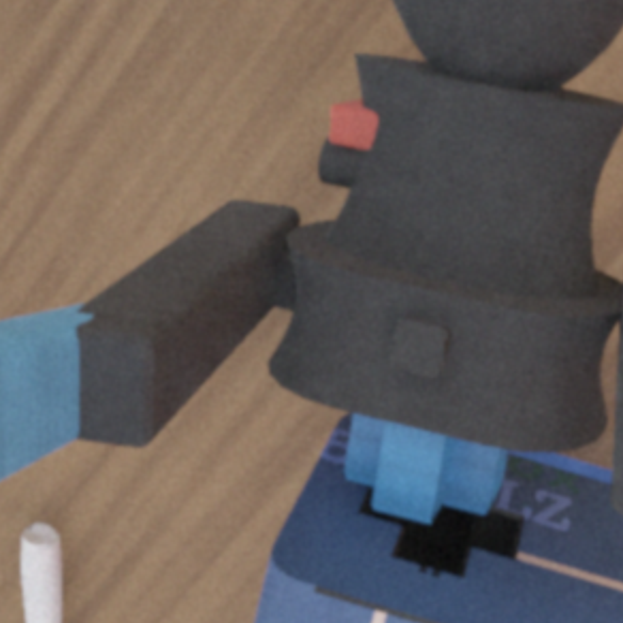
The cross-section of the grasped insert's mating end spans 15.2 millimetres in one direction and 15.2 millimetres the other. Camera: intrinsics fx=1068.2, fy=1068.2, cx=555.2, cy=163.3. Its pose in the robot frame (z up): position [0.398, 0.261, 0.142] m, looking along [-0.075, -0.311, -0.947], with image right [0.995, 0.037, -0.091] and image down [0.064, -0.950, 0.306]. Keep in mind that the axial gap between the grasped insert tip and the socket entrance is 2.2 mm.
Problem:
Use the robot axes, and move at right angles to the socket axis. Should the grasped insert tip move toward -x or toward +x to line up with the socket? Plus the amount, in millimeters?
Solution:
2.8 mm +x
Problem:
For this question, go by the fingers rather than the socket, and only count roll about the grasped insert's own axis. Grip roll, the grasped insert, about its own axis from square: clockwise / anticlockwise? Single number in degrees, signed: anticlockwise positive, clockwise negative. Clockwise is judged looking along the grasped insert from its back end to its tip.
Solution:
-6
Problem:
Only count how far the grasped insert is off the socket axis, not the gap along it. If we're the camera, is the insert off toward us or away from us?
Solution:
away from us
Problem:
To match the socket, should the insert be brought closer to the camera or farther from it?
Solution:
Closer
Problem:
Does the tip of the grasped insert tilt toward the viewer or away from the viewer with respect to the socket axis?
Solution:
Toward
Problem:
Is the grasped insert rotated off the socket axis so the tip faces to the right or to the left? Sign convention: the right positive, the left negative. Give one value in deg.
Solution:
+6
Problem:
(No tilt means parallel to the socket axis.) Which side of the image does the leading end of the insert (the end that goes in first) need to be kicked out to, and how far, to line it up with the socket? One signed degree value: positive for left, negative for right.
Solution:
6°
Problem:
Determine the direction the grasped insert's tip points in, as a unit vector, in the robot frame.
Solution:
[-0.13, -0.98, 0.17]
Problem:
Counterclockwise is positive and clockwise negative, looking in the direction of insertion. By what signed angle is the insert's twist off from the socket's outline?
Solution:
-7°
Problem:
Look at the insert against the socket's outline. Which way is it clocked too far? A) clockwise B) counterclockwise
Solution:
A
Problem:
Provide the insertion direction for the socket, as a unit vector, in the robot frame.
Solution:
[-0.24, -0.97, 0.00]
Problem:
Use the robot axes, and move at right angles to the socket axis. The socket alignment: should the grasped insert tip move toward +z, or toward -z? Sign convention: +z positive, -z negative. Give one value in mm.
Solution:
+0.6
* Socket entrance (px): [443, 514]
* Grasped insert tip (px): [423, 485]
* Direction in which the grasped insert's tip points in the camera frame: [-0.18, 0.97, 0.15]
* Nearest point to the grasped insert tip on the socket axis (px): [449, 496]
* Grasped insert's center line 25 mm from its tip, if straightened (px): [484, 272]
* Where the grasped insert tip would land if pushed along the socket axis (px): [418, 502]
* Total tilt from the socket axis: 12°
